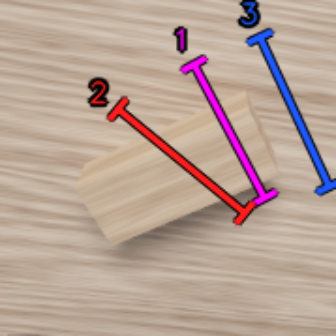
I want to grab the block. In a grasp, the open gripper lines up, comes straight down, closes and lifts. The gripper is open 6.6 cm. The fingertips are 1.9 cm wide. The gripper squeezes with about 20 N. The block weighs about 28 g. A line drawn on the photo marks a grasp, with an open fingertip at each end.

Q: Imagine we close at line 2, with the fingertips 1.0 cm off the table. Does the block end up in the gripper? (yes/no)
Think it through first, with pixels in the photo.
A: Open fingertips: (118, 109) and (244, 212)
Way in: clear.
The fingers overlap it by 1.3 cm from their tips.
Width at the pads: 3.7 cm
Once gripped, the pads press on it head-on.
Weight: about 28 g
Center of mass: (177, 169), 0.3 cm horizontally from the middle of where it's gripped
The pads can hold that.
Answer: yes
